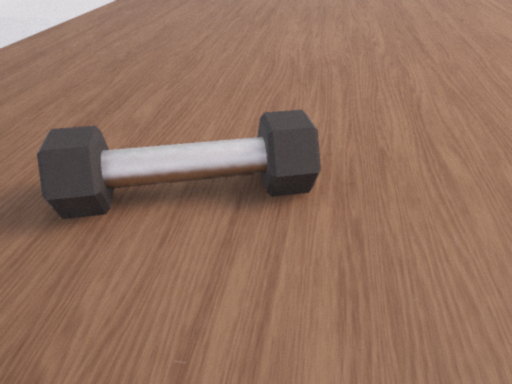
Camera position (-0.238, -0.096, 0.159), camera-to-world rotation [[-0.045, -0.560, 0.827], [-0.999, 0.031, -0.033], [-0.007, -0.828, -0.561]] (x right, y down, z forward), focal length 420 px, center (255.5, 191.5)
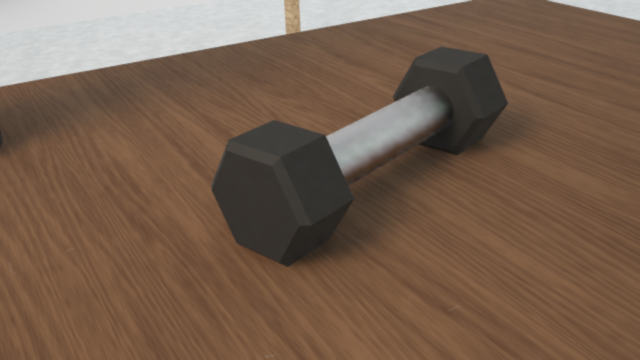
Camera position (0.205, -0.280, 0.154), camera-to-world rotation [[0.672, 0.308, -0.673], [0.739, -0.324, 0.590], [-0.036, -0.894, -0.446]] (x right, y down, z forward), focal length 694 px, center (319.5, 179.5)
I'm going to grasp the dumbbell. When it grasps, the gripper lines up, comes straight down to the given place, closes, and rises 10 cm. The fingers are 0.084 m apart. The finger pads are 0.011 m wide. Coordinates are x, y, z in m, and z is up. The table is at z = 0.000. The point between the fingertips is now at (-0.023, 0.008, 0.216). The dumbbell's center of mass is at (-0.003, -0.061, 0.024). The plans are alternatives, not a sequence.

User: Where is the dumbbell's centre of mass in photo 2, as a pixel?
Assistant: (376, 139)

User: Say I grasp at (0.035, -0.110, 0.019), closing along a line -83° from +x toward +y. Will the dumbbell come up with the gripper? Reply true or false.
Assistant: false

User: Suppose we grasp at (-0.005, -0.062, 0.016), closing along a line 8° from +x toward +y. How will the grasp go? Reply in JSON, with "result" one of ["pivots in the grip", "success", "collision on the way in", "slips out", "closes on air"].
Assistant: {"result": "success"}
